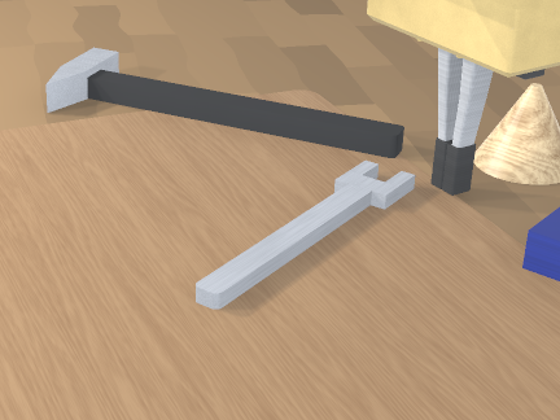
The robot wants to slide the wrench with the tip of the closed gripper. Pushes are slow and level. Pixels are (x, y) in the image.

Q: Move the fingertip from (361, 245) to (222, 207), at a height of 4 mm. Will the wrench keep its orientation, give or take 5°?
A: No.
